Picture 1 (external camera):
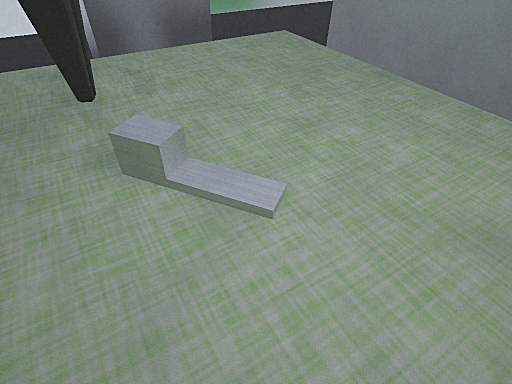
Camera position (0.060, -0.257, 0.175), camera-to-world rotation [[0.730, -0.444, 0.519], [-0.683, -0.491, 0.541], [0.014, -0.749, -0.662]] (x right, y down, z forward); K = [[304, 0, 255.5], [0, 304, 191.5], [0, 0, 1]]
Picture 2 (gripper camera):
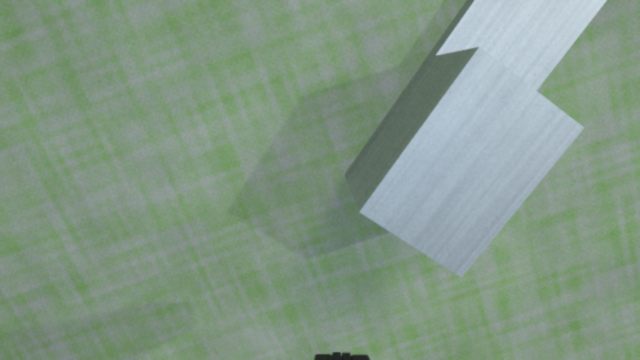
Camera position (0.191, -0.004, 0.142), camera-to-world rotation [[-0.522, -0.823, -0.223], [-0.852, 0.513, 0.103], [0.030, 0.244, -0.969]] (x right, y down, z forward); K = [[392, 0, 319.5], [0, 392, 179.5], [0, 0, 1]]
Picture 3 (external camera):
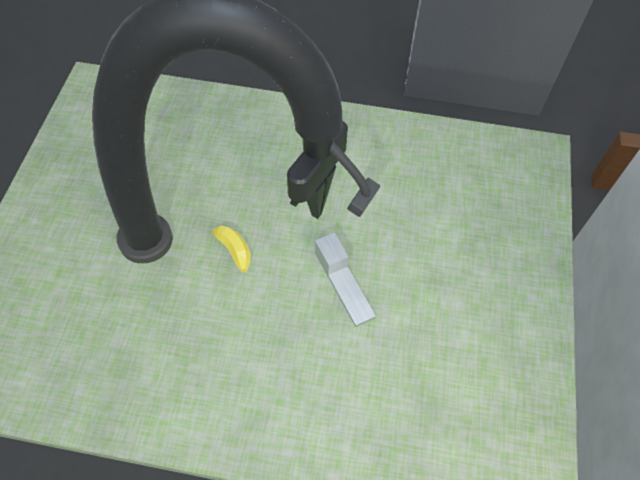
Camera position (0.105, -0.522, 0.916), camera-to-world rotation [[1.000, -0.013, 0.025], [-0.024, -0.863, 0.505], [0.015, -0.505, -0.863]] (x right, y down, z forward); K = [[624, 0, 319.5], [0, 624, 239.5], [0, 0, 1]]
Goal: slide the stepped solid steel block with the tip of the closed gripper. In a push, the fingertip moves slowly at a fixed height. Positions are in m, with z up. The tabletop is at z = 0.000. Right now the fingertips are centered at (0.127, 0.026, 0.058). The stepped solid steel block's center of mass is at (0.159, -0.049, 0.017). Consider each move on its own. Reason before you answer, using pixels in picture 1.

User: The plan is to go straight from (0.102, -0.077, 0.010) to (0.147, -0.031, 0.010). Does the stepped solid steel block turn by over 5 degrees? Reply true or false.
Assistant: Center of mass: (174, 160)
Path: (130, 214) to (153, 163)
Looking along the push, its line passes 0.021 m left of the center of mass.
Pushing on the left turns it clockwise.
Answer: true

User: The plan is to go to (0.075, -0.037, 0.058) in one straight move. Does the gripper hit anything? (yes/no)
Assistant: Path of the gripper's tip: (87, 99) to (45, 151)
Height above the table: 0.058 m to 0.058 m
Nothing is in the way.
Answer: no

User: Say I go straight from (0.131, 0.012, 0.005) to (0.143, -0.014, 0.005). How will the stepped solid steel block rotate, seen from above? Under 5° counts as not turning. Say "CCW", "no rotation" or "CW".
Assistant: Center of mass: (174, 160)
Path: (117, 155) to (141, 161)
The line of the push goes through the center of mass.
That leaves almost no lever to turn it.
Answer: no rotation
